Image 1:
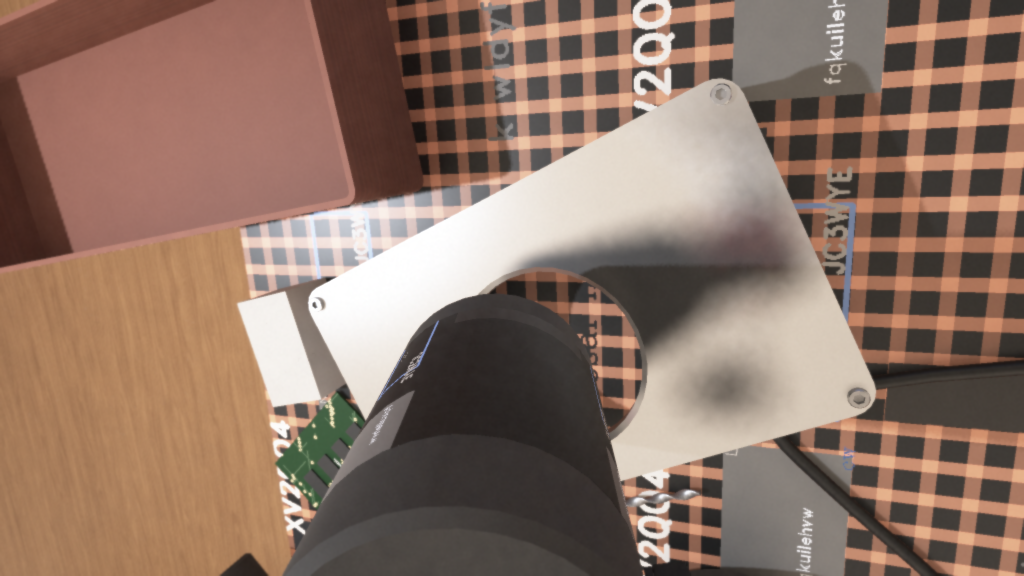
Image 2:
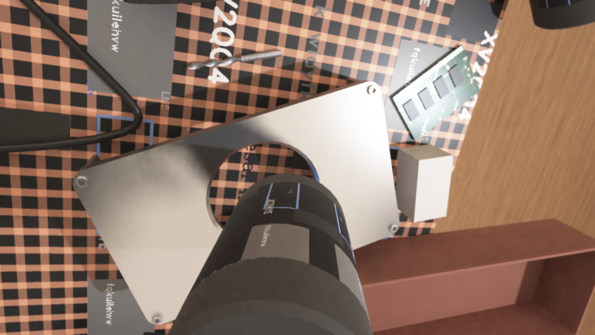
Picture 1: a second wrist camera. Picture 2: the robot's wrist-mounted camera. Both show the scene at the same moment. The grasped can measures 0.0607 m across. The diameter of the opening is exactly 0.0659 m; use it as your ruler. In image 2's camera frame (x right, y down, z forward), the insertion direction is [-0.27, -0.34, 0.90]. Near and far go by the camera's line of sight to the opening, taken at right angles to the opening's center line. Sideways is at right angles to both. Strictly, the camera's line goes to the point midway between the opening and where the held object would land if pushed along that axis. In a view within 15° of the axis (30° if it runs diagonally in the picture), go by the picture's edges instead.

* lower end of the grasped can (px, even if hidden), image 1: (496, 385)
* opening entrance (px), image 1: (547, 363)
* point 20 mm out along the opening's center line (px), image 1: (529, 385)
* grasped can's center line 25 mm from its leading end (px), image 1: (491, 423)
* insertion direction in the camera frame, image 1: [0.34, -0.23, 0.91]
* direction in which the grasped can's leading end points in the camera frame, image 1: [0.03, -0.27, 0.96]
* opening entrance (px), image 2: (265, 196)
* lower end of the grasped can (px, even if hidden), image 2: (288, 226)
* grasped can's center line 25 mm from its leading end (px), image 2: (285, 249)
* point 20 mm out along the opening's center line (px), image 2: (272, 211)
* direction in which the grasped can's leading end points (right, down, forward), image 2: [0.03, -0.27, 0.96]
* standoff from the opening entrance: 3.03 cm
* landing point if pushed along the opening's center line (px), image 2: (276, 202)
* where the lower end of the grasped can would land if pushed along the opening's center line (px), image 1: (527, 353)

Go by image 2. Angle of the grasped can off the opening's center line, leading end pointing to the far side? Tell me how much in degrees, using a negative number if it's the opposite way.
12

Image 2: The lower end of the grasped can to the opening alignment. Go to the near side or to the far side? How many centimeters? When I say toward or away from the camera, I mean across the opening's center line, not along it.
0.68 cm to the near side

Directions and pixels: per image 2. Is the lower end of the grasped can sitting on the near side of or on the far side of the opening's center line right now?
far side

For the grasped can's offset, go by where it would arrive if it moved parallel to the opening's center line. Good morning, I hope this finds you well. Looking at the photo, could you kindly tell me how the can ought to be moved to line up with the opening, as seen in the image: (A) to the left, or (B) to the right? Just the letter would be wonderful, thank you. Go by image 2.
A

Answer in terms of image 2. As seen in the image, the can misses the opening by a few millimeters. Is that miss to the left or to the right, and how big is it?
To the right, 4.3 mm

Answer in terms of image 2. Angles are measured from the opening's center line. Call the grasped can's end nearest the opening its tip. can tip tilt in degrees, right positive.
14

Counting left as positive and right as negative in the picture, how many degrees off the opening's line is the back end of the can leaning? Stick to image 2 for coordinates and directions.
14°

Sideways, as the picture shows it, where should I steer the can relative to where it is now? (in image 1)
Further right

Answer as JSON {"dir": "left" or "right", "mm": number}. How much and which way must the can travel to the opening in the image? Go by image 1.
{"dir": "right", "mm": 7.5}

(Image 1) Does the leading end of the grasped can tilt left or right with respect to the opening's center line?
left
